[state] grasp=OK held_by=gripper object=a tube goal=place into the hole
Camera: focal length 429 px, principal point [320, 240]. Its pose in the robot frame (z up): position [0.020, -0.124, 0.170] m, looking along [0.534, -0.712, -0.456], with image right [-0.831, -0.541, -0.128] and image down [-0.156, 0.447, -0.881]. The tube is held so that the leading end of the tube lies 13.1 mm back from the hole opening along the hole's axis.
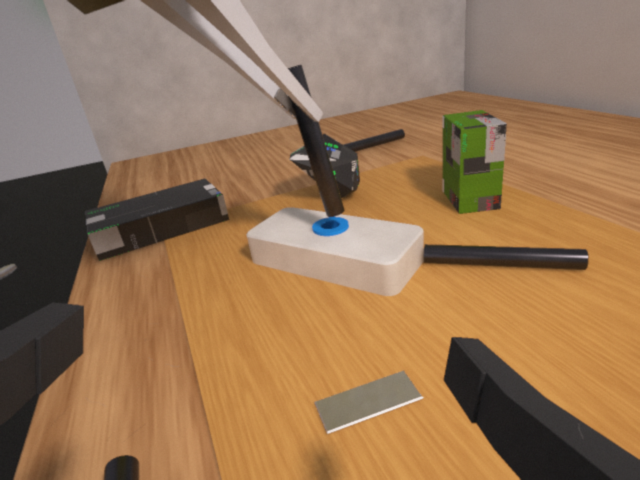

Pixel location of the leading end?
[335, 212]
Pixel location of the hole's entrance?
[330, 224]
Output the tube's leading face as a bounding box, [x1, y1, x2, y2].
[326, 208, 344, 217]
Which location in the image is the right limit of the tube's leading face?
[344, 209]
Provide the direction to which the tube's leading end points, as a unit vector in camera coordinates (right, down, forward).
[0.29, 0.86, 0.43]
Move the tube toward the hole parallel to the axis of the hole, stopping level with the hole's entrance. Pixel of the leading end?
[337, 228]
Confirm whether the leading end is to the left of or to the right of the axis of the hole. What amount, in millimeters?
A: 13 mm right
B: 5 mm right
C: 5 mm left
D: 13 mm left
B
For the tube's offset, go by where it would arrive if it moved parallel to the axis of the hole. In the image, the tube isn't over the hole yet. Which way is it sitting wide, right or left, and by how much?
Right, 5 mm
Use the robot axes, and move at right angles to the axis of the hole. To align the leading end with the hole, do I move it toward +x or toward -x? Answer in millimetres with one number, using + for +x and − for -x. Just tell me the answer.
+9
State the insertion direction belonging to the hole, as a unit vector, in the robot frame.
[0.00, 0.00, -1.00]
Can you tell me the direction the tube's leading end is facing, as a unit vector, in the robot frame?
[-0.15, -0.07, -0.99]
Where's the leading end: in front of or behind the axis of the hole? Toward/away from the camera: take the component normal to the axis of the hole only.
In front
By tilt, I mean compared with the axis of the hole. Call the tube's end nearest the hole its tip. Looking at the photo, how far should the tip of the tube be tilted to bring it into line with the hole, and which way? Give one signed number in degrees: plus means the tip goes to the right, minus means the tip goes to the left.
-9°
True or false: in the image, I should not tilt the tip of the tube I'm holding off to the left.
False
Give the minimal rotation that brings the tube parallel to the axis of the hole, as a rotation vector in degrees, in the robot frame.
[4, -8, 0]
